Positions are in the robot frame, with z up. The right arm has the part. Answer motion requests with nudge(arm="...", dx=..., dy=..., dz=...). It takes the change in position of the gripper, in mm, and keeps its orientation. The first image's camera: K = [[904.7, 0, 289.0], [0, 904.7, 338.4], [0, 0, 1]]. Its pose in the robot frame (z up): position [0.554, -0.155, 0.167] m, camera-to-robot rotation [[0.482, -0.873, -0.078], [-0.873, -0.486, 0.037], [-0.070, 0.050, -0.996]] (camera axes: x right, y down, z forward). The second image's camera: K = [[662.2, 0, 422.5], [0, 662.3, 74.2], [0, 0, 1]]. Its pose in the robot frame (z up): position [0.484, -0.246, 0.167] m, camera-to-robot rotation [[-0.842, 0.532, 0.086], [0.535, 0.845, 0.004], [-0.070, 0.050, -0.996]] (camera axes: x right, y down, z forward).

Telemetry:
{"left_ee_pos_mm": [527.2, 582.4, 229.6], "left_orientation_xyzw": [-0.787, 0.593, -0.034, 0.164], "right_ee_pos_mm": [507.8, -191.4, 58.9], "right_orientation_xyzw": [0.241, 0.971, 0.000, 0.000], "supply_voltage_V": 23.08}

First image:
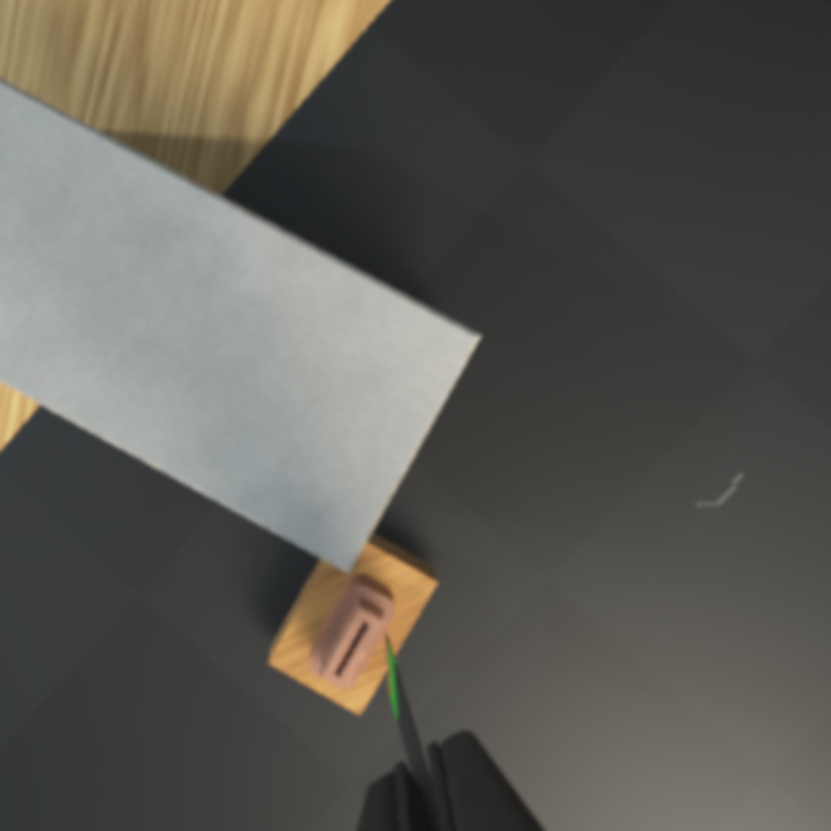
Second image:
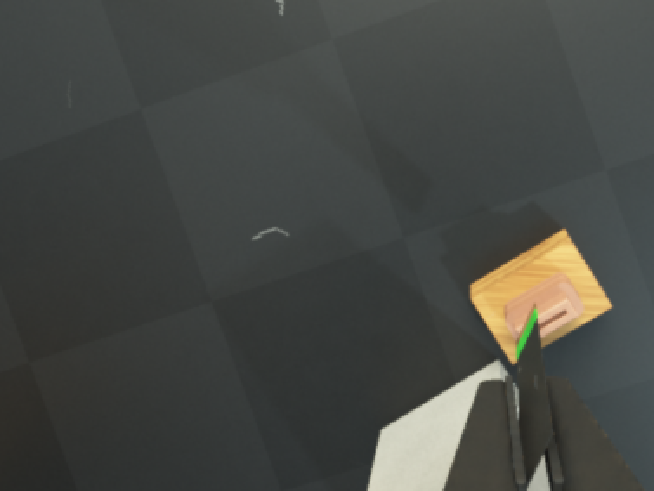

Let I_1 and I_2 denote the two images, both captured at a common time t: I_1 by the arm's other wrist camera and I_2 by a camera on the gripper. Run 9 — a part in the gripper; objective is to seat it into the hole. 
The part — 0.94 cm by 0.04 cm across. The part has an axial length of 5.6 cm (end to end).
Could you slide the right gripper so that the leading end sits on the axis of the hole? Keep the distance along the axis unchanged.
nudge(arm="right", dx=-3.0, dy=4.8, dz=0.0)
